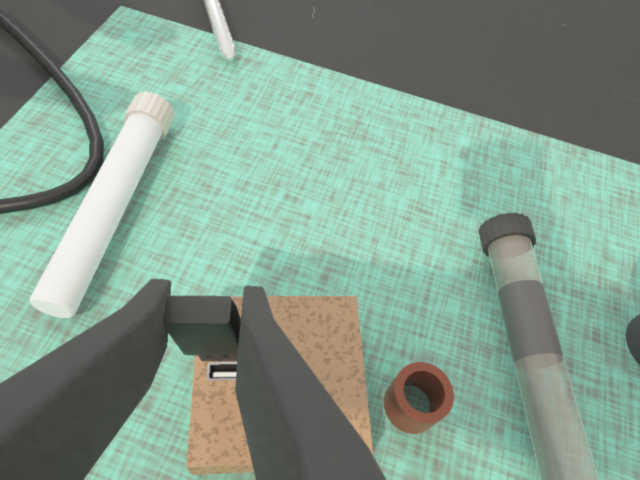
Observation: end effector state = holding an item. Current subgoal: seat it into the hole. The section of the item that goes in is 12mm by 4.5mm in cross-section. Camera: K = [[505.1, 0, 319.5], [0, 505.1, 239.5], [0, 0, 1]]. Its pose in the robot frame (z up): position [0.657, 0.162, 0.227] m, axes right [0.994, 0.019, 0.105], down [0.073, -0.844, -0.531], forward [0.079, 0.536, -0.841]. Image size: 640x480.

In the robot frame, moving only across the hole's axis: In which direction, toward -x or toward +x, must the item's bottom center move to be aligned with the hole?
+x
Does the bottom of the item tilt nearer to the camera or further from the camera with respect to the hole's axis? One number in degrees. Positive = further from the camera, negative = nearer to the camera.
+1
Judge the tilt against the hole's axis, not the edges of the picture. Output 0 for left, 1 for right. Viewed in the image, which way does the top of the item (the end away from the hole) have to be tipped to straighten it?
1
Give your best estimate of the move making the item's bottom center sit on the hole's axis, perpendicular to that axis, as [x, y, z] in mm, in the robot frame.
[2.2, -2.4, 0.0]
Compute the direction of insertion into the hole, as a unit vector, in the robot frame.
[0.00, 0.00, -1.00]
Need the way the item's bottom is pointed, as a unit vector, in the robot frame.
[0.09, 0.04, -1.00]
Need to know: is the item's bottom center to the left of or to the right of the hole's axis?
Left
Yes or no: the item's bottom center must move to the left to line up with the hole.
No
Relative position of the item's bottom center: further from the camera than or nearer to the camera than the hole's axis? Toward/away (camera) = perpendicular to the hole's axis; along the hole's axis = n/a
Further
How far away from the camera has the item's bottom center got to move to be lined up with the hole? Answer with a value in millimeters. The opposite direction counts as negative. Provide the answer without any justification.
-2.9
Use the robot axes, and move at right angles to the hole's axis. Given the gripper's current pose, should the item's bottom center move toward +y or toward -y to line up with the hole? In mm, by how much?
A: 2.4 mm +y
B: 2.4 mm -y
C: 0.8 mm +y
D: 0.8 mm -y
B
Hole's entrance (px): (228, 371)
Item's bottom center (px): (220, 354)
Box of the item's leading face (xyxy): [201, 347, 240, 361]
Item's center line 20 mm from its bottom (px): (210, 333)
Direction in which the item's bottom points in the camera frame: [-0.02, 0.50, 0.87]
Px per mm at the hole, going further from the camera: 2.9
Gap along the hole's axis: 8.5 mm
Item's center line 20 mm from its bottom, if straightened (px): (216, 331)
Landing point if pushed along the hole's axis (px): (222, 363)
